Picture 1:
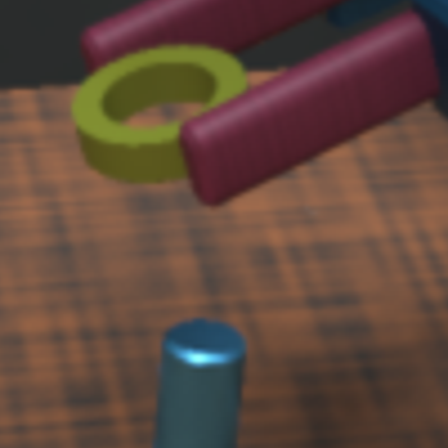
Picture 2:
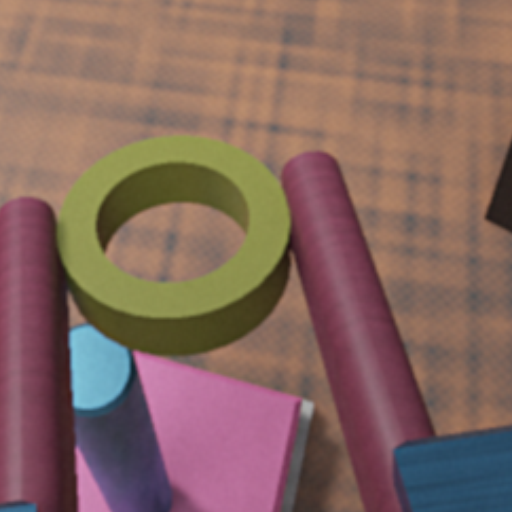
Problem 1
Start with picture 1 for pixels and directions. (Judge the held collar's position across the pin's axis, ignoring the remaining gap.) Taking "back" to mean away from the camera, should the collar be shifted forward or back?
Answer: forward
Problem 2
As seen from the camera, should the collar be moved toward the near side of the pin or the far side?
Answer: near
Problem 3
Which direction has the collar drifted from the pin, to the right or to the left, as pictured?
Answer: It has drifted to the left.
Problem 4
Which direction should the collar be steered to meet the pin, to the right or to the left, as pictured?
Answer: It should be steered to the right.
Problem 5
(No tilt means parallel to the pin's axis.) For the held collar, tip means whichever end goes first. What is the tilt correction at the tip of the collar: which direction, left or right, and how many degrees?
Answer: Left, 15°
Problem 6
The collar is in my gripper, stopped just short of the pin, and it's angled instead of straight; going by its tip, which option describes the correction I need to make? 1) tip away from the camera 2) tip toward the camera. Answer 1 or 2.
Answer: 2
